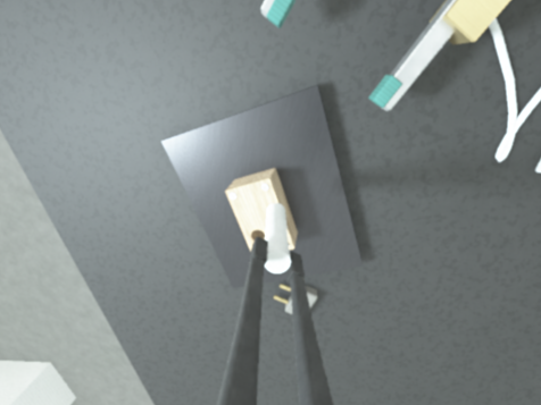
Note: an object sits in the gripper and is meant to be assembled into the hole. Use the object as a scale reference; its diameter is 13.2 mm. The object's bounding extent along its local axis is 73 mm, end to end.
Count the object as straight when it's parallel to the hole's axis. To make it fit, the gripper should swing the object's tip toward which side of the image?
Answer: Right
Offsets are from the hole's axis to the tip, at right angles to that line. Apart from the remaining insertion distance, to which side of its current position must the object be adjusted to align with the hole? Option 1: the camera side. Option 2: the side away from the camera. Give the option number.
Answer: 2
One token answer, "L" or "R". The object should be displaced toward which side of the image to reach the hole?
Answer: L
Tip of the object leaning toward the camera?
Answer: No
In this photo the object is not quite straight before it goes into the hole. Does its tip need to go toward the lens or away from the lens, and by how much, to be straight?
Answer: Toward the lens, 7.4°
